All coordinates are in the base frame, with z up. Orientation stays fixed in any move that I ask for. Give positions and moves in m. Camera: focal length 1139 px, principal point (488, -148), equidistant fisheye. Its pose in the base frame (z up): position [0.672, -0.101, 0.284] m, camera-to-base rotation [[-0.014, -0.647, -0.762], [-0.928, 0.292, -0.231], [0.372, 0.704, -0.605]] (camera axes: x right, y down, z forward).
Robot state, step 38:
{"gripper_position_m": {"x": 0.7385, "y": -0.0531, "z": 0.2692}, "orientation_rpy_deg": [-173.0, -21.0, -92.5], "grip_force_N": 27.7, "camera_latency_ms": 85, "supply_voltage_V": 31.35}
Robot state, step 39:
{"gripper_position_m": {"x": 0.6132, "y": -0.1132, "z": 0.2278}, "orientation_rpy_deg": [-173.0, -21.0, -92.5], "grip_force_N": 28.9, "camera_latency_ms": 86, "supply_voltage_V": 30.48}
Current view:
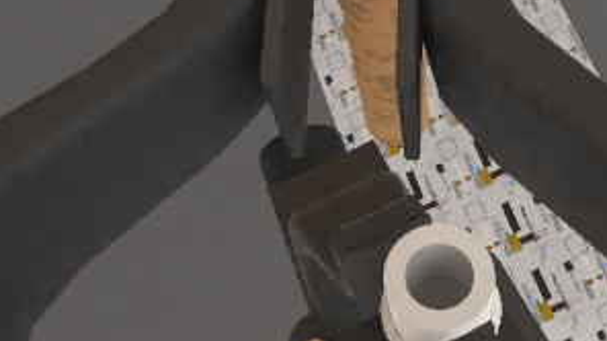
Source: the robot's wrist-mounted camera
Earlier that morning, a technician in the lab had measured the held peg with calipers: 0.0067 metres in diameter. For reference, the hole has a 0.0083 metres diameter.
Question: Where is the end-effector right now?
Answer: {"x": 0.6132, "y": -0.1132, "z": 0.2278}
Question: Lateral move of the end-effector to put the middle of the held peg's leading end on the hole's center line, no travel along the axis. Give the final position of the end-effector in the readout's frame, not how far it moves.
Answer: {"x": 0.6117, "y": -0.1127, "z": 0.2410}
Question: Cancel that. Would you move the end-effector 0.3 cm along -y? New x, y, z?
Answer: {"x": 0.6132, "y": -0.1162, "z": 0.2278}
